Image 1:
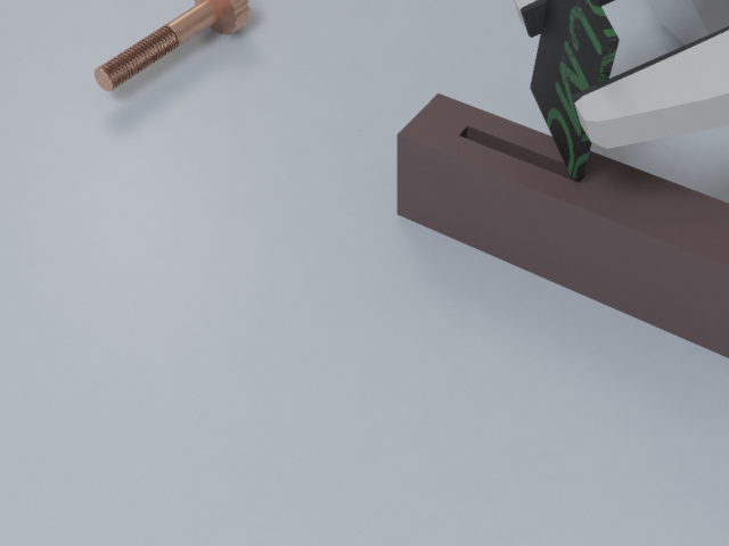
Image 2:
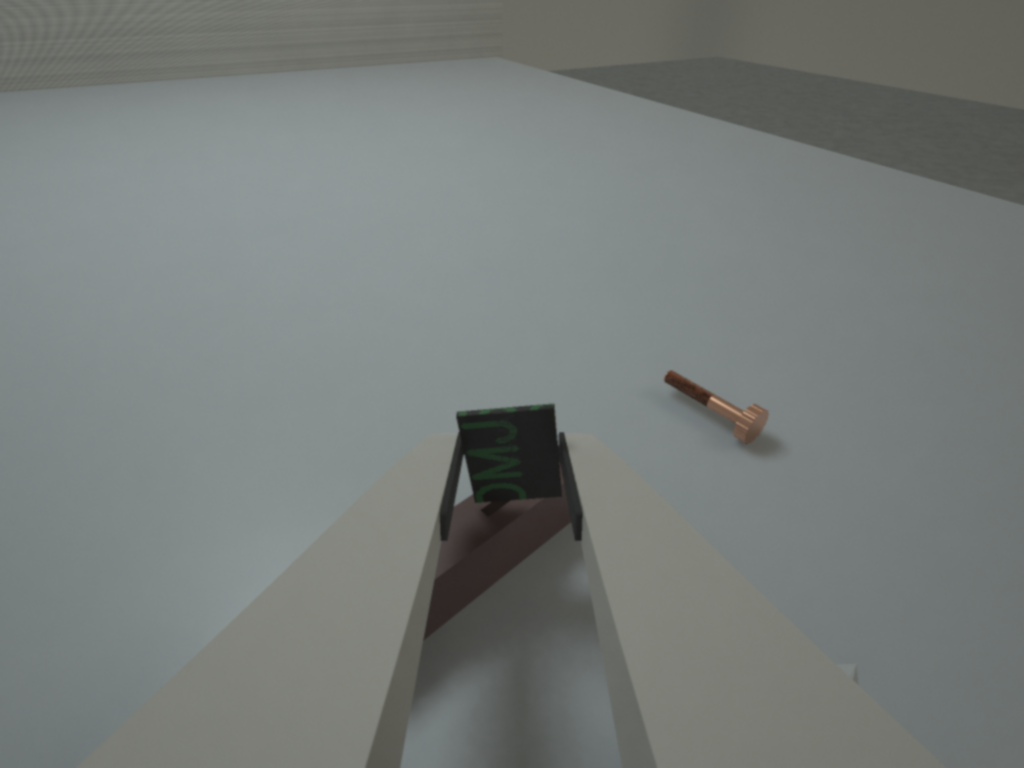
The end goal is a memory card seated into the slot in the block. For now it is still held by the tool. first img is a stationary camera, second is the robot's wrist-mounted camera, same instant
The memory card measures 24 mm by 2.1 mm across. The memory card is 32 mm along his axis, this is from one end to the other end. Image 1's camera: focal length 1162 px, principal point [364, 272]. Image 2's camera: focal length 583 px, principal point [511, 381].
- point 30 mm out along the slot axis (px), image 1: [536, 16]

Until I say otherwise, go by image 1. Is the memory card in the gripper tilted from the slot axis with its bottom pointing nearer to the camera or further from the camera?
further

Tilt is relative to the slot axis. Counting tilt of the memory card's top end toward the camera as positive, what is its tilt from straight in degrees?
5°
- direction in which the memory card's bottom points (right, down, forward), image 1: [-0.04, 0.62, 0.78]

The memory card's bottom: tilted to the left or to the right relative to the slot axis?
left

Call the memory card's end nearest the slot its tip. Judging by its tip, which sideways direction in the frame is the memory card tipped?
Left

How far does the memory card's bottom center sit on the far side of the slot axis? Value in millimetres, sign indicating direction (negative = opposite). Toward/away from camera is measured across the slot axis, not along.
2.7

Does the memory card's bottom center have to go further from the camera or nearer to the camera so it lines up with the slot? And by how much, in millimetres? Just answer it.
2.7 mm nearer
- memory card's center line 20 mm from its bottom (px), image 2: [510, 445]
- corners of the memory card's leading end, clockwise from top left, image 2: [475, 497], [561, 491], [562, 497], [475, 503]
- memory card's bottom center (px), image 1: [555, 131]
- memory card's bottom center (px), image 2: [518, 497]
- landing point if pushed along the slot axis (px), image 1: [553, 147]

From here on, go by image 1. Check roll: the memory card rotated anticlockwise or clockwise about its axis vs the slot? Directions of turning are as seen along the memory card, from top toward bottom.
clockwise
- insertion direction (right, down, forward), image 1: [0.02, 0.69, 0.72]
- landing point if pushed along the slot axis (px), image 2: [518, 506]
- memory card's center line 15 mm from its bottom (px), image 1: [569, 70]
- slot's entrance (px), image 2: [517, 490]
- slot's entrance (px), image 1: [522, 153]
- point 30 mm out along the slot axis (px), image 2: [517, 408]

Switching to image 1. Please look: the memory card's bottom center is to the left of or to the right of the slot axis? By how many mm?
5.6 mm right

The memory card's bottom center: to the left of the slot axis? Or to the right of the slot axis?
right

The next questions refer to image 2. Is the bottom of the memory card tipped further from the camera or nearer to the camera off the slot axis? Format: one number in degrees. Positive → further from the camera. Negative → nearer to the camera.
2
